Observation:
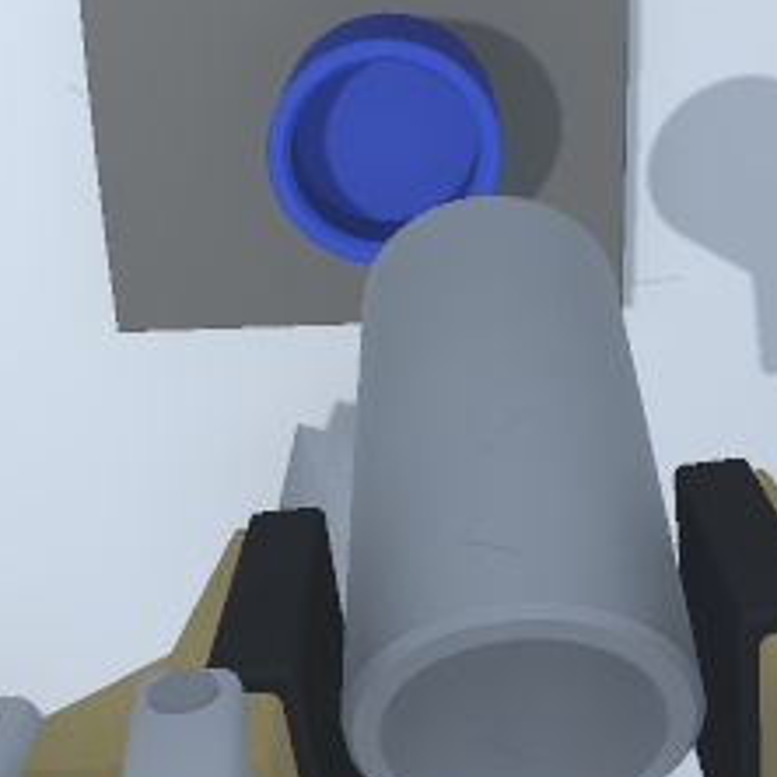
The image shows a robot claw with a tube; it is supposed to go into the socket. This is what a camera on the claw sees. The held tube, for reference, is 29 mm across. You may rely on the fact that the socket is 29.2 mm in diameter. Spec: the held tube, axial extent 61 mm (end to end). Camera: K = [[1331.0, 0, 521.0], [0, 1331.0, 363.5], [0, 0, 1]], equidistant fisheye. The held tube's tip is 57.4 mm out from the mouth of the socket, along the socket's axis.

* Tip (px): (490, 307)
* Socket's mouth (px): (384, 155)
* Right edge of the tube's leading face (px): (616, 307)
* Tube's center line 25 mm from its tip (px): (501, 447)
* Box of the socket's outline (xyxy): [289, 63, 478, 244]
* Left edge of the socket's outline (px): (289, 156)
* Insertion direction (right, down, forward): [-0.06, -0.43, 0.90]
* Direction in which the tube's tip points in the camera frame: [-0.06, -0.59, 0.81]
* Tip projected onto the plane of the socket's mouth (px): (475, 161)
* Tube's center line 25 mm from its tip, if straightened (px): (501, 408)
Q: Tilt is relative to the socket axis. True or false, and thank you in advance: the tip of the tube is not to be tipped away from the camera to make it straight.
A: False
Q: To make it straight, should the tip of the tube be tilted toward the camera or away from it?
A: The tip should be tilted 11° away from the camera.
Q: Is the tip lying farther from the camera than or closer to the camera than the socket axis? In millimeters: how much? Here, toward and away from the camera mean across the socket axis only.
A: 0.9 mm farther
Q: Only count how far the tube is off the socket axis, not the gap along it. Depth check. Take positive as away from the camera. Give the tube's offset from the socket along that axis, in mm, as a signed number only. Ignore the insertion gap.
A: +0.9
